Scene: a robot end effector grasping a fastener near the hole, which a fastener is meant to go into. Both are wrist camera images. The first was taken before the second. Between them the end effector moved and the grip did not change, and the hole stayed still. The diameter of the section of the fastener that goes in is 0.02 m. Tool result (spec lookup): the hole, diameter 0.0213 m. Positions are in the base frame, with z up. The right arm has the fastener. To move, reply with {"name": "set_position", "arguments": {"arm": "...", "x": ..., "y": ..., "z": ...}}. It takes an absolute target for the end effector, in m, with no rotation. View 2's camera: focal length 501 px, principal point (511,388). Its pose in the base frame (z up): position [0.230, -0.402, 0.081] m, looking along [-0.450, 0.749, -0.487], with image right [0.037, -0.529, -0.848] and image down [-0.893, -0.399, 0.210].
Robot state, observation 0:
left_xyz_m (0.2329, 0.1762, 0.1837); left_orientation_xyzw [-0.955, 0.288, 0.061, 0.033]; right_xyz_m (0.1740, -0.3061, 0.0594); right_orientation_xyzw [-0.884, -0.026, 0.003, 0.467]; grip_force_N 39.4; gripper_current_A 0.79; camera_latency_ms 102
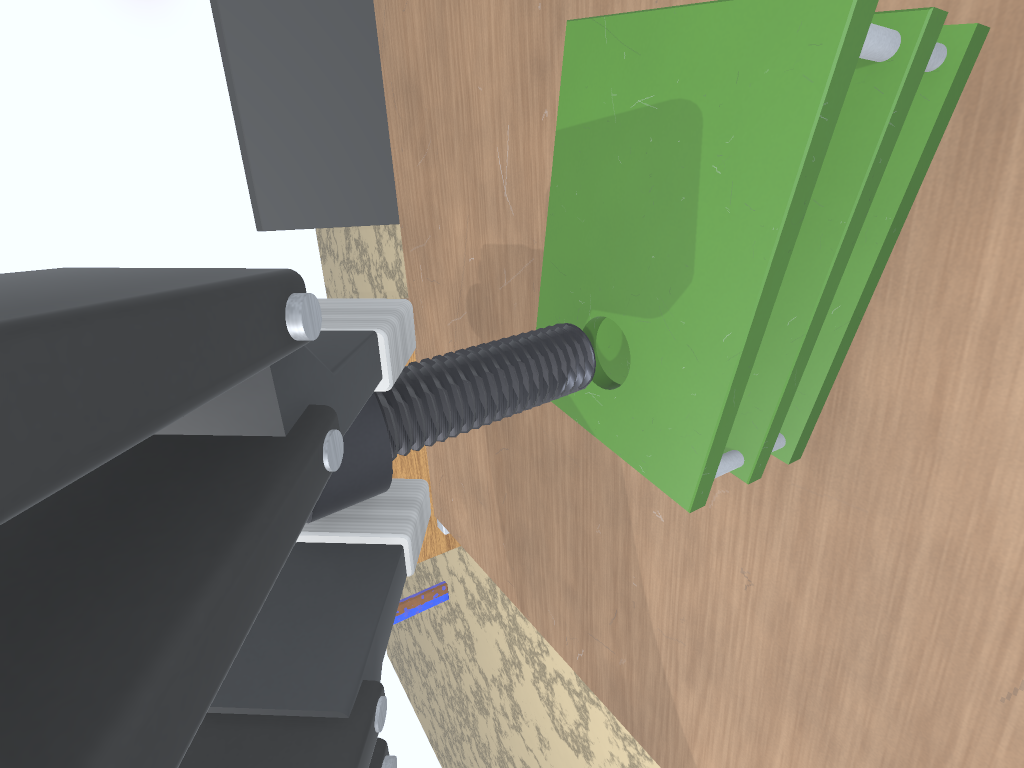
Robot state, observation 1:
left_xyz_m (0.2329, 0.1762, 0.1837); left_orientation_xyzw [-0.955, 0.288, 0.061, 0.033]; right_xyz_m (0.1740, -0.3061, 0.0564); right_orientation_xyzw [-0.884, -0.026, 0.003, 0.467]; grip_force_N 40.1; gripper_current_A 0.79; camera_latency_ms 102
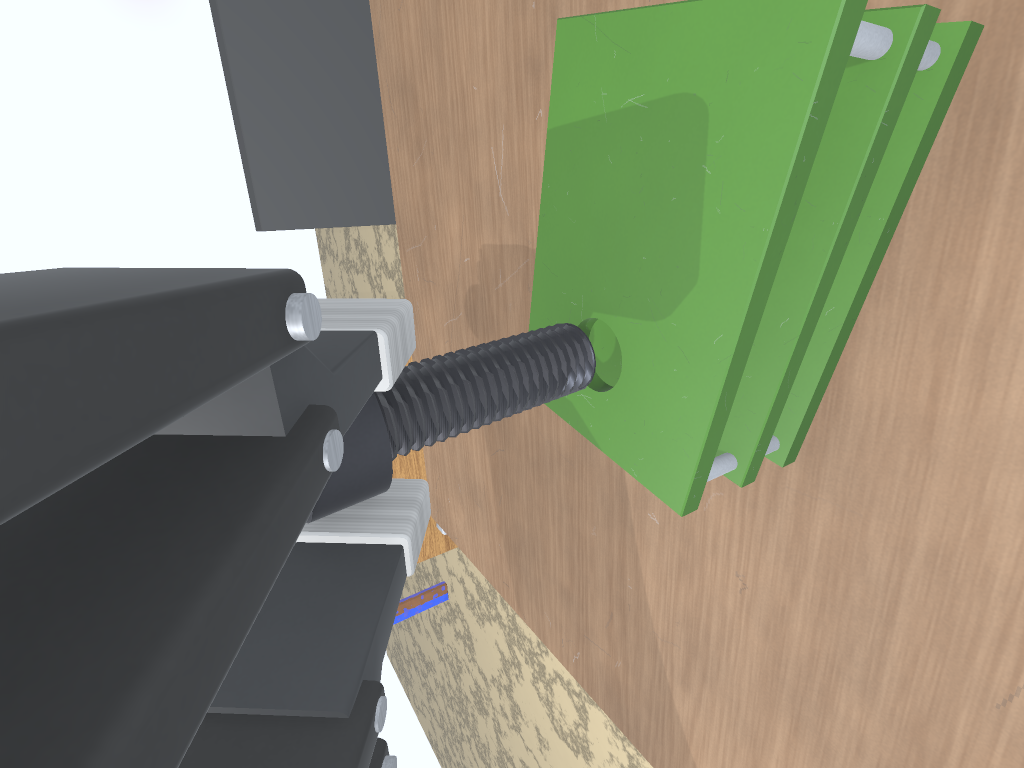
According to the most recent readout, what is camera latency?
102 ms

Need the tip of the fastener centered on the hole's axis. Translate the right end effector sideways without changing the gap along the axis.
{"name": "set_position", "arguments": {"arm": "right", "x": 0.1745, "y": -0.3095, "z": 0.0564}}
